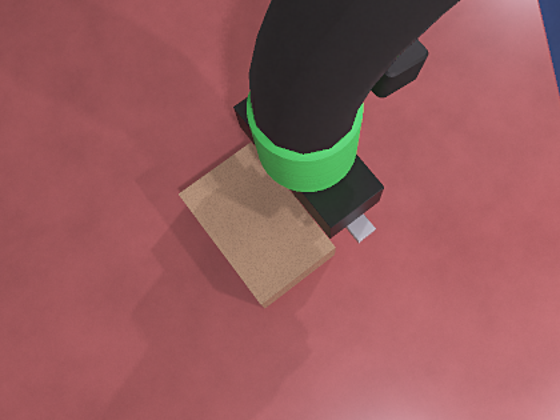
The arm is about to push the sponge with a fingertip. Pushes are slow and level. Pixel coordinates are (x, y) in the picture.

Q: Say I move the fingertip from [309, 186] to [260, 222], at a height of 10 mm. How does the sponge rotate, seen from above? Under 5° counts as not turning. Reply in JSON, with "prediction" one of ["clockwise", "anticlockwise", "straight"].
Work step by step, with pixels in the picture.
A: In the picture, it goes mostly left.
The center of mass is at [257, 225].
The push's line passes through the center of mass.
Pushing left, through the center of mass, slides it with almost no turn.
Answer: {"prediction": "straight"}
